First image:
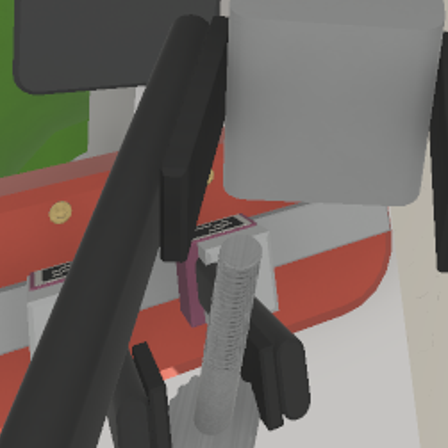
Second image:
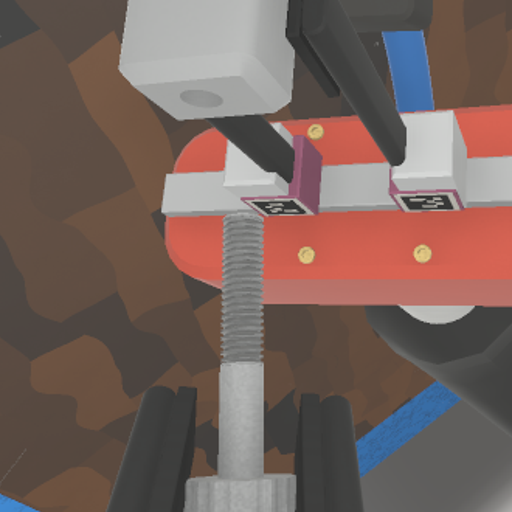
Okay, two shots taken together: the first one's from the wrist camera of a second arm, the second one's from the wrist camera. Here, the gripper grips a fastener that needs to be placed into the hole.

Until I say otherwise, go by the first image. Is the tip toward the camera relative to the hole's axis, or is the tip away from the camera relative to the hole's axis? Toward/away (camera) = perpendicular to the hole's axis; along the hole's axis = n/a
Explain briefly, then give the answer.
The first image: tip at (241, 250), hole at (331, 157)
The second image: tip at (243, 218), hole at (201, 98)
Let g be the gap along the axis, d the offset away from the first image's camera, and s the offset to the right in the first image
s ≈ -11.0 mm
In the first image it looks 12.6 mm out along the axis: 0.73 g - 0.68 d - 0.05 s = 12.6
In the second image it looks 15.8 mm out along the axis: 0.92 g - 0.35 d + 0.18 s = 15.8
Solving: g = 21.3 mm, d = 5.1 mm
So: away

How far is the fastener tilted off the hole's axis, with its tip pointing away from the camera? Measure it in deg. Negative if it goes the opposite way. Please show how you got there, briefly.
Tip at (241, 250)
30 mm back along its center line: (216, 395)
If it were straight, that would be at (233, 397)
The difference has a component of 2.7 px away from the camera
At about 6.65 px/mm, that's 2.7 / 6.65 = 0.4 mm
Its back end leans asin(0.4 / 30) = 1° that way, so its tip points toward the camera
So: -1

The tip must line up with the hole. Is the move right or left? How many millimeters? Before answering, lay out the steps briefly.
Tip at (241, 250), hole at (331, 157)
Gap along the axis ≈ 21.2 mm
Pushed straight in, it lands at (246, 129)
Its miss has a component of 86.1 px left
Scale that way ≈ 7.84 px/mm
Offset = 86.1 / 7.84 = 11.0 mm
So: 11.0 mm right

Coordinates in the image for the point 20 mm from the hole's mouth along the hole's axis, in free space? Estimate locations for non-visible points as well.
(320, 273)

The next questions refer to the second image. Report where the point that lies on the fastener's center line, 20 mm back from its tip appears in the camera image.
(242, 361)

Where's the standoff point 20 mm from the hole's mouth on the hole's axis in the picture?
(188, 219)

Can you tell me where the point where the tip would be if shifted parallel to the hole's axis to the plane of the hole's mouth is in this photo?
(255, 81)

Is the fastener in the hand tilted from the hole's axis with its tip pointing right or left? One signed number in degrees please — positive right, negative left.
-4

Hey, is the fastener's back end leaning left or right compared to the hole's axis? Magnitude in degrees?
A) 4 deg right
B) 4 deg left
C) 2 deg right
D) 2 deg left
A
